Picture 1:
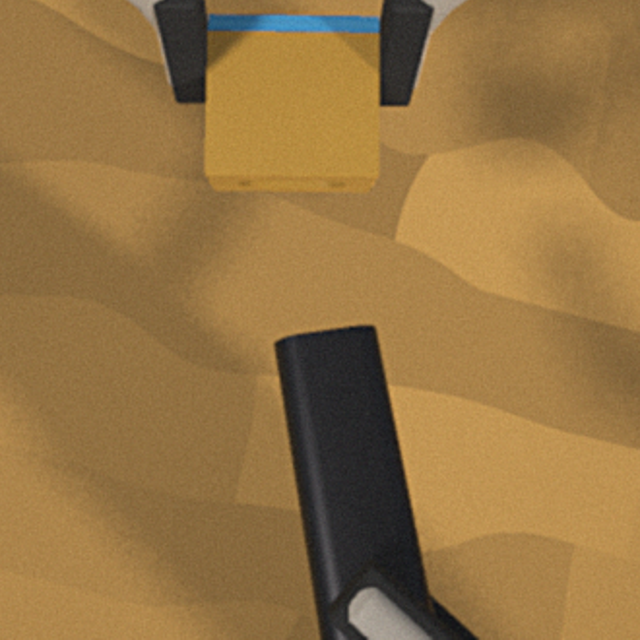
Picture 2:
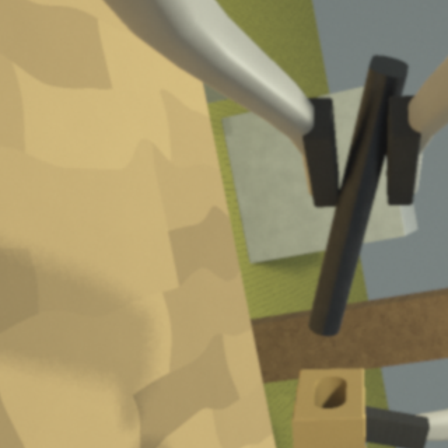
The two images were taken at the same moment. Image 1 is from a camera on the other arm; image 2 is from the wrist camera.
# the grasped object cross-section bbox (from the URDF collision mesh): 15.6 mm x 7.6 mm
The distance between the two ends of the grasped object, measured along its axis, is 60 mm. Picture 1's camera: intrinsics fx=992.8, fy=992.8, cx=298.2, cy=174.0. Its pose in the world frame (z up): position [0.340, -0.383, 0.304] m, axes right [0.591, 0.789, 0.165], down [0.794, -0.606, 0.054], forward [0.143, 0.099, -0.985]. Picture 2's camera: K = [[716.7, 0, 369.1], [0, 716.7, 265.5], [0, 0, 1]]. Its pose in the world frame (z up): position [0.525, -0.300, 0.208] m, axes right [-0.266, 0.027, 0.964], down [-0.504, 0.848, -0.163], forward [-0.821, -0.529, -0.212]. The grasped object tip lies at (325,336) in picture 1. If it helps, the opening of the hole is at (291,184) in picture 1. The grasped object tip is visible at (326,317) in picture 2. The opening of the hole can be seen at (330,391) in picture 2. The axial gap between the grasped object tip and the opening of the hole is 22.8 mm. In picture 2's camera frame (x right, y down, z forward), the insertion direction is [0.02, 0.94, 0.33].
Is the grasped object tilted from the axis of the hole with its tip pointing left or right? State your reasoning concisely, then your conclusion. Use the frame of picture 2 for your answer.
Tip at (326,317)
50 mm back along its center line: (376,116)
If it were straight, that would be at (316,101)
The difference has a component of 57.7 px right
At about 4.83 px/mm, that's 57.7 / 4.83 = 11.9 mm
Its tail end leans asin(11.9 / 50) = 14° that way, so its tip points left
Answer: Left
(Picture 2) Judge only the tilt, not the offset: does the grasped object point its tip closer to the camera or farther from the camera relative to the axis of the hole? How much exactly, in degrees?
11° farther
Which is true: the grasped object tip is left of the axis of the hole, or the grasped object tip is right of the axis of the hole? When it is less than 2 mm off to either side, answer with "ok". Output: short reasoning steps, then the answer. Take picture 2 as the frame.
Tip at (326,317), hole at (330,391)
Gap along the axis ≈ 22.8 mm
Pushed straight in, it lands at (329,402)
Its miss has a component of 0.8 px left
Scale that way ≈ 4.02 px/mm
Offset = 0.8 / 4.02 = 0.2 mm
Answer: ok
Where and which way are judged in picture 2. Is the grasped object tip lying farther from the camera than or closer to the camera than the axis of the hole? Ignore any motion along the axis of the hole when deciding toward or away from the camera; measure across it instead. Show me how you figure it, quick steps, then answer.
Picture 2: tip at (326,317), hole at (330,391)
Picture 1: tip at (325,336), hole at (291,184)
Let g be the gap along the axis, d the offset away from picture 2's camera, and s the offset to the right in picture 2
s ≈ -0.2 mm
In picture 2 it looks 17.3 mm out along the axis: 0.87 g + 0.49 d = 17.3
In picture 1 it looks 5.3 mm across the axis (right is positive): -1.0 d - 0.06 s = 5.3
Solving: g = 22.9 mm, d = -5.3 mm
Answer: Closer
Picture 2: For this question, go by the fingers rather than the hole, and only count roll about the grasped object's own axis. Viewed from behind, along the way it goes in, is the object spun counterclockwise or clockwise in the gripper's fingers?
clockwise
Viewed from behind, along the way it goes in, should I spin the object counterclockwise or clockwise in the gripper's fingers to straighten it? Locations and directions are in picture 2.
counterclockwise
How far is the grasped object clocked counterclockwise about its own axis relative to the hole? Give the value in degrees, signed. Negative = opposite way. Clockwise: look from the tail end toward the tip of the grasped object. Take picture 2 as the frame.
-4
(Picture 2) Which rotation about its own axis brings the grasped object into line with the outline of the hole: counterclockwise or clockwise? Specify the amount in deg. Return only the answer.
4° counterclockwise
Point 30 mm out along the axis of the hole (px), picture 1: (289,385)
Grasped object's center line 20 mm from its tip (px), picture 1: (349,473)
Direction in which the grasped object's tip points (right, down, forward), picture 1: [-0.16, -0.90, 0.39]
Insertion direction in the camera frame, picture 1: [0.01, -0.99, 0.16]
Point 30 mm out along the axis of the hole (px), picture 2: (325,281)
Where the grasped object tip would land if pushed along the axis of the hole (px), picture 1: (326,184)
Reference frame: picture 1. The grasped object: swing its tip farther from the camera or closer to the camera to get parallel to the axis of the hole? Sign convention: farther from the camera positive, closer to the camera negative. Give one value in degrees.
-15
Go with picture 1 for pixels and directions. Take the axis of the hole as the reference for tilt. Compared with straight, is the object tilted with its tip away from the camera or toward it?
It's tilted with its tip away from the camera.
